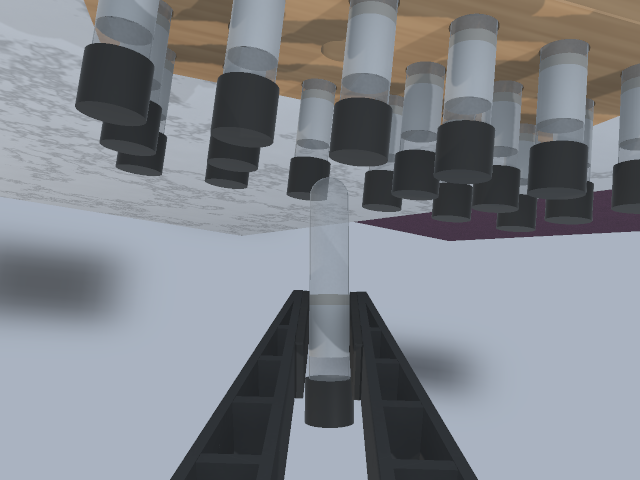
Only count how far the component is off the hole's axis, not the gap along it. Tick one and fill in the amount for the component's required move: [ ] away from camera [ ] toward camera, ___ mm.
Toward camera, 6.9 mm

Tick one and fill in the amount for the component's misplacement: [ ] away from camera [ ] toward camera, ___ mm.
Away from camera, 6.9 mm

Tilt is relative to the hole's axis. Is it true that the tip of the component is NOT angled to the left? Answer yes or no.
no

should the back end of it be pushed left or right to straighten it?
left
